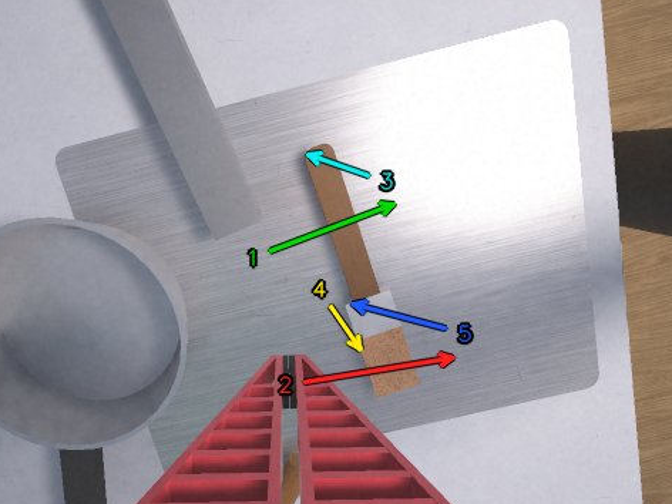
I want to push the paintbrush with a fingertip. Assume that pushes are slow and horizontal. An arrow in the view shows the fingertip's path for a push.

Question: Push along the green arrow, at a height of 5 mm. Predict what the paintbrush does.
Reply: It slides, and turns clockwise by about 30° (seen from above).
